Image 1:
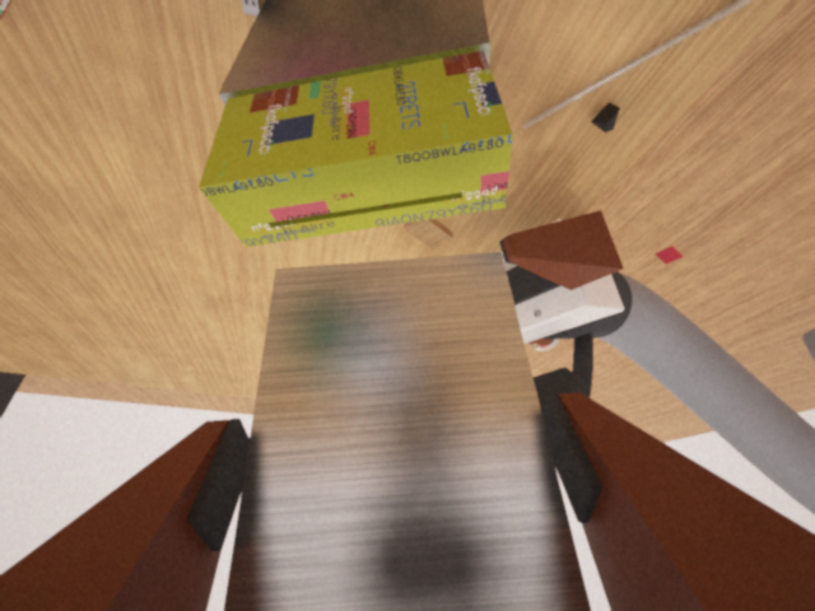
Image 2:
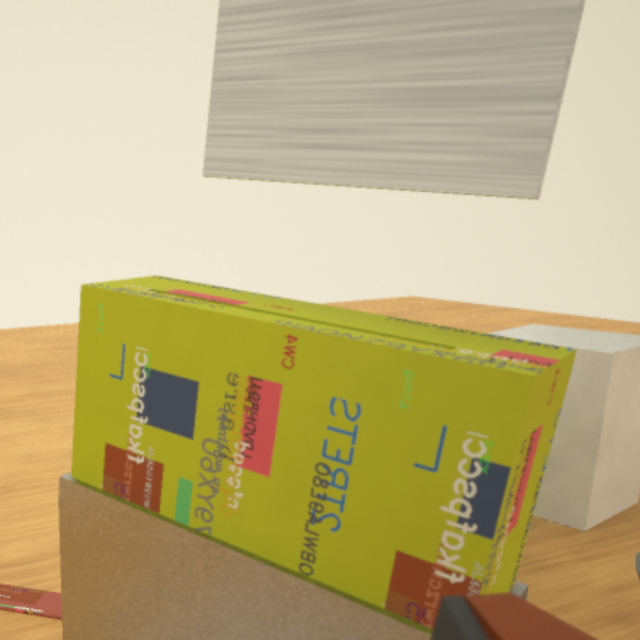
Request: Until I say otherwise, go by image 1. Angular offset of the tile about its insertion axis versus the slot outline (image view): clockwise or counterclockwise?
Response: clockwise
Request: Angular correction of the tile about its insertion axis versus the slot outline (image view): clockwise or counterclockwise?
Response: counterclockwise
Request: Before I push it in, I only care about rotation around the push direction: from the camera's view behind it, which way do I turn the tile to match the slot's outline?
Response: Counterclockwise
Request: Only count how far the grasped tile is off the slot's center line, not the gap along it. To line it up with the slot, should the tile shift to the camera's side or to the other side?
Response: the other side
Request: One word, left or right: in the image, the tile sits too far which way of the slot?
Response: right
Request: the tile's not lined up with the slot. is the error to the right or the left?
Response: to the right
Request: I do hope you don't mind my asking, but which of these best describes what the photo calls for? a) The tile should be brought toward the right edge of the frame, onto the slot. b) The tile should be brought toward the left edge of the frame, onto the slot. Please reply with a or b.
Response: b
